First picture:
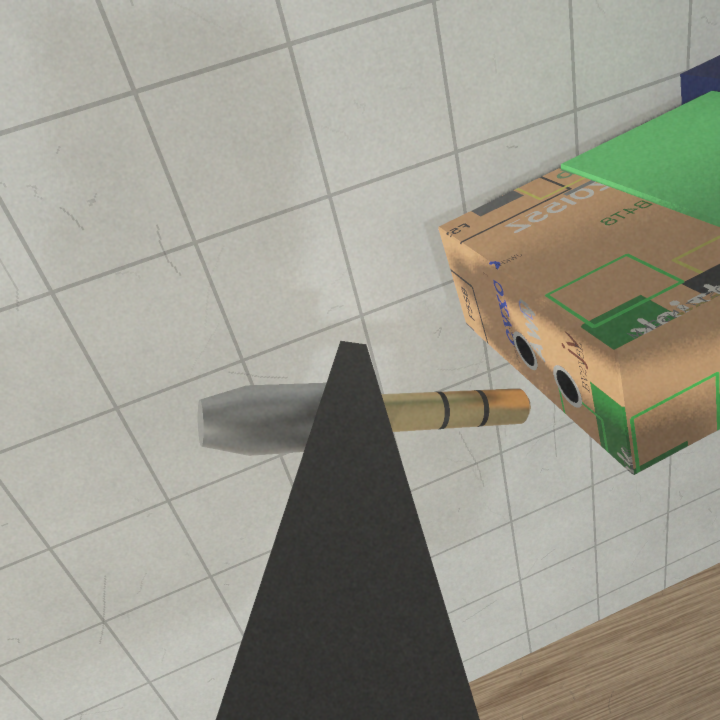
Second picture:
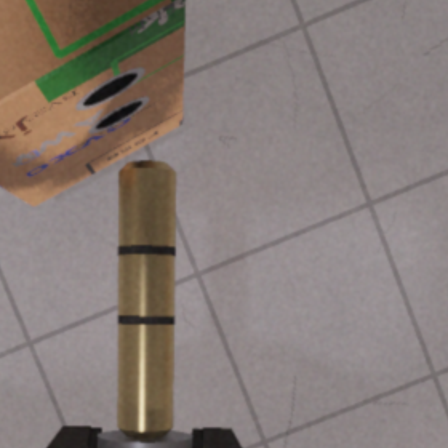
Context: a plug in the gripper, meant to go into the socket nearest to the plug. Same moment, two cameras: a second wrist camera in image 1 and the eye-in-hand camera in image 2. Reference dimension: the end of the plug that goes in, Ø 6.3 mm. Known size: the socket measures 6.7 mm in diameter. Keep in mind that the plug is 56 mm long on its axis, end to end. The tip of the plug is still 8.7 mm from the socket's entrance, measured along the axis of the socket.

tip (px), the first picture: [523, 405]
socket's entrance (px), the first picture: [567, 386]
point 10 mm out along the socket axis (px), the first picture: [518, 411]
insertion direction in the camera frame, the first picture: [0.89, -0.45, 0.08]
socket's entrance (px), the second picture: [110, 89]
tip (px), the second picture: [147, 163]
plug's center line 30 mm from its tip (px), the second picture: [145, 435]
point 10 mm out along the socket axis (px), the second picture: [154, 172]
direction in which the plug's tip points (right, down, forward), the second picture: [0.01, -0.99, -0.11]
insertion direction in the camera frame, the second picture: [-0.47, -0.88, -0.09]
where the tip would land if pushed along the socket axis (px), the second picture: [109, 91]
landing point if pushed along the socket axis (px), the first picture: [565, 384]

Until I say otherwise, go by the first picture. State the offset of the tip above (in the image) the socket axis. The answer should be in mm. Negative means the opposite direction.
0.5

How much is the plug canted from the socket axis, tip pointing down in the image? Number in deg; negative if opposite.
20

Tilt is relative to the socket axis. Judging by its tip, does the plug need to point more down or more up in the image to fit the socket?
up

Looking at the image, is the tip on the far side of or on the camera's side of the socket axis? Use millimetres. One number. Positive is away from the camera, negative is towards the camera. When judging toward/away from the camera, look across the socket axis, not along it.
0.3

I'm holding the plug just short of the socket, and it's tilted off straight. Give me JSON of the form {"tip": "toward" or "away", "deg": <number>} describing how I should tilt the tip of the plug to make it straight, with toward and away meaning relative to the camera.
{"tip": "toward", "deg": 21}

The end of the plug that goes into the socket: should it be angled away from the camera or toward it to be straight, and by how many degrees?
Toward the camera, 21°
